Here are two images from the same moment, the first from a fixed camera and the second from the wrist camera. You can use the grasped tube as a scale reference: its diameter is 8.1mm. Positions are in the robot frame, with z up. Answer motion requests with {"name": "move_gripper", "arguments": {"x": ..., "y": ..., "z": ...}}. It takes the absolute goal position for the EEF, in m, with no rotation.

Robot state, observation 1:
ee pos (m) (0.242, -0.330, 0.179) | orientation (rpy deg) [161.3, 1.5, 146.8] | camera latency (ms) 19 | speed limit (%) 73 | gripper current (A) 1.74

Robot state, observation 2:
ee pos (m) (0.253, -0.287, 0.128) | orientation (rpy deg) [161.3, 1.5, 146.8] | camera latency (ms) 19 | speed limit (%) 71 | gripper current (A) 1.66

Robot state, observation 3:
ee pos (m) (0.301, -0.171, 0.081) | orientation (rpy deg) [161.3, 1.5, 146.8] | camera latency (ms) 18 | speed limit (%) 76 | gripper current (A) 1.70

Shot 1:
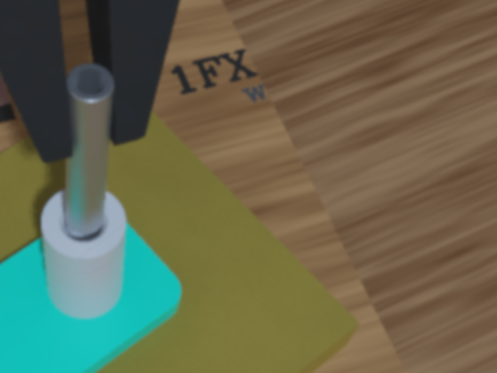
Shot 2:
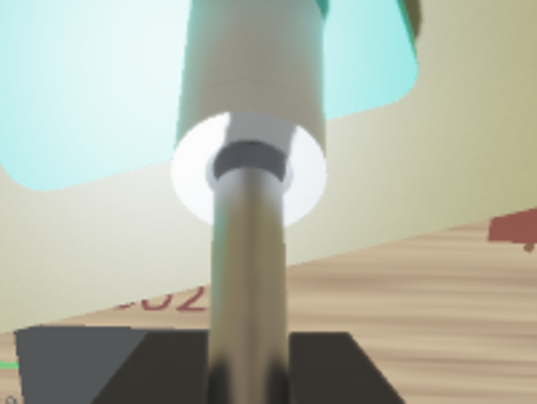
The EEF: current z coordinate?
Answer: 0.081 m

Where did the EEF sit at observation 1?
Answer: (0.242, -0.330, 0.179)
